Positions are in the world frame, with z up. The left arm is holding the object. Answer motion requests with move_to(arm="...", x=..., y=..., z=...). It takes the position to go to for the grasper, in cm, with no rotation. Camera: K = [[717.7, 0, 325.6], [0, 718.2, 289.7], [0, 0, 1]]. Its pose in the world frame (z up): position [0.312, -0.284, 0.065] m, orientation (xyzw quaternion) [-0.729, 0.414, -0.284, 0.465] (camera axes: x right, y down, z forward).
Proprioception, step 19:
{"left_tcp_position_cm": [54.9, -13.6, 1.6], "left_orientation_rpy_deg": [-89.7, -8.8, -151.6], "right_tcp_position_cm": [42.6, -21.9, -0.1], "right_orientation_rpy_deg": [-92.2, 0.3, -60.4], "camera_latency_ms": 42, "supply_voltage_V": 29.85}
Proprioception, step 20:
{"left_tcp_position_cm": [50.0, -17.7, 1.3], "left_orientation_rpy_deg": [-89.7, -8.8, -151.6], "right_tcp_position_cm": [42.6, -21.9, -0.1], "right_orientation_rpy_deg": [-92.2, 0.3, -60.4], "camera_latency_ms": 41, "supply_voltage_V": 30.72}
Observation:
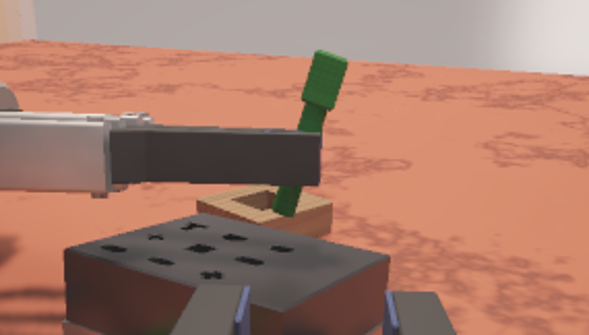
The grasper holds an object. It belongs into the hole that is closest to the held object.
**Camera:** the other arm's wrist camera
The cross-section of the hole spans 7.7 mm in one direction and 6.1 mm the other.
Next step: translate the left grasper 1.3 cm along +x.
move_to(arm="left", x=51.3, y=-17.7, z=1.3)
